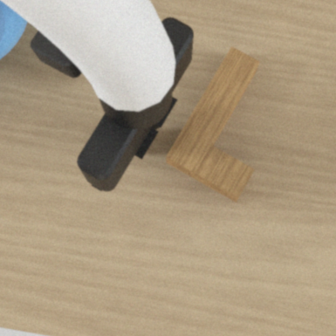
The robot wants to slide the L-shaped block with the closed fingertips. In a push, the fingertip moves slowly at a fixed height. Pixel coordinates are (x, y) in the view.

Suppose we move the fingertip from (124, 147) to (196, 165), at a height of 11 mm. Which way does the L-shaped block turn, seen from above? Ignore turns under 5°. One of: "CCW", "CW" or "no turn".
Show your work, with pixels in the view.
In the view, it goes mostly right.
The center of mass is at (215, 128).
The push's line passes below the center of mass.
Pushing right, below the center of mass, turns it counterclockwise.
Answer: CCW
